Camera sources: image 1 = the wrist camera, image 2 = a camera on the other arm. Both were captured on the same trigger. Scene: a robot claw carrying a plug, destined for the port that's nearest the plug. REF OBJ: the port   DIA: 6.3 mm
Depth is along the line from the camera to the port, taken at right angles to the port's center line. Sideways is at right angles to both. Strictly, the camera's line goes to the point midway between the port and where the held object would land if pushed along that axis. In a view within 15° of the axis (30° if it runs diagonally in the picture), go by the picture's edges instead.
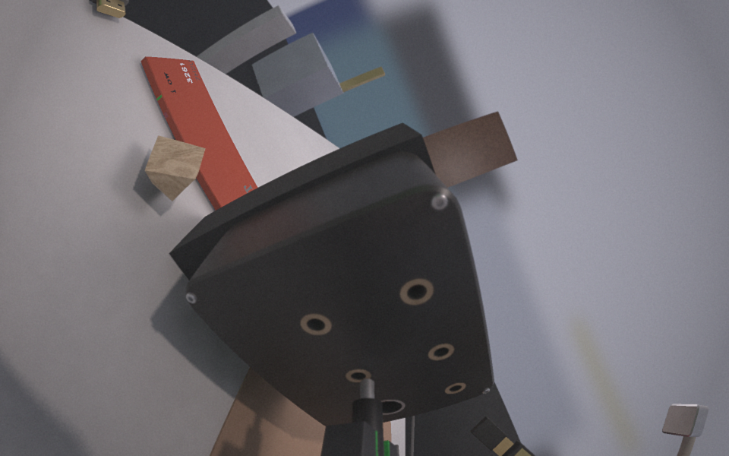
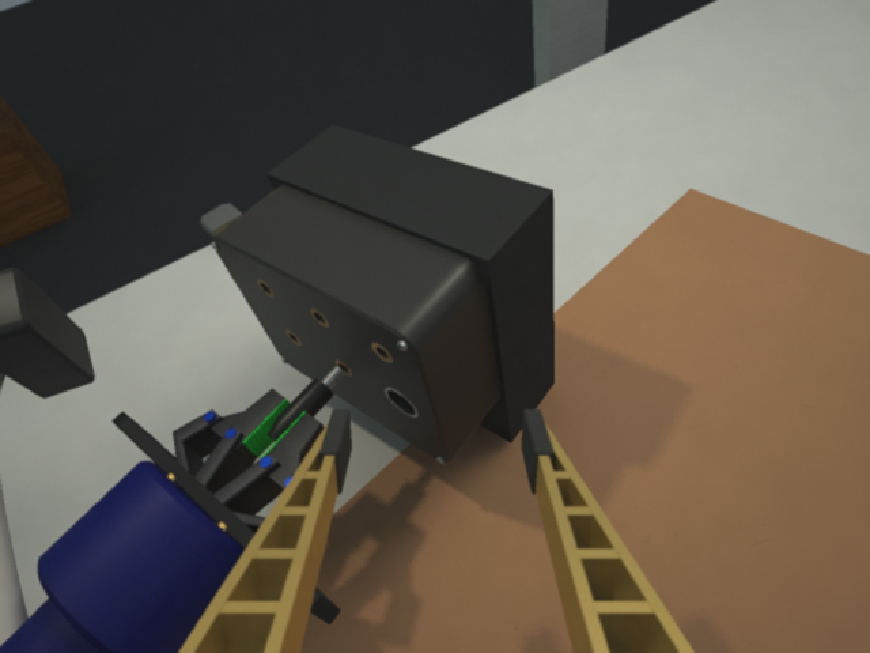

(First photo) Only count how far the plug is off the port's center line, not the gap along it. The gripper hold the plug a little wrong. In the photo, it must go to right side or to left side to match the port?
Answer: Left side
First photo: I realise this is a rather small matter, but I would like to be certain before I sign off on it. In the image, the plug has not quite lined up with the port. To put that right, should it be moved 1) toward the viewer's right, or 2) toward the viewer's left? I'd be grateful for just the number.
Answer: 2
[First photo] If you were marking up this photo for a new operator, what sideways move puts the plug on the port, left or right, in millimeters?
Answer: Left, 3.4 mm
